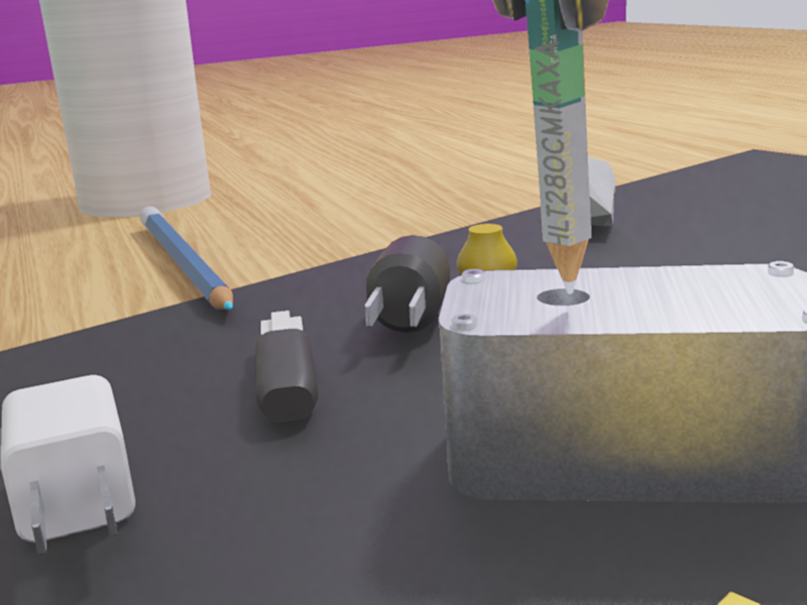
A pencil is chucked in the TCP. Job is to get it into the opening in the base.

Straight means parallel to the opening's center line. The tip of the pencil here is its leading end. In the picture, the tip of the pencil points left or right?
right
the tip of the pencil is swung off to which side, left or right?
right
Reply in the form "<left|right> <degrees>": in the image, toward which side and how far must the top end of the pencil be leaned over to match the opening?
right 2
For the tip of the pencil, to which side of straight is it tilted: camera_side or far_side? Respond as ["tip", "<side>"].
["tip", "far_side"]
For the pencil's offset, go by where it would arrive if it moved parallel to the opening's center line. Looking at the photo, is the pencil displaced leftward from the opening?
No
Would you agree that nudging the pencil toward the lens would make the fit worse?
Yes
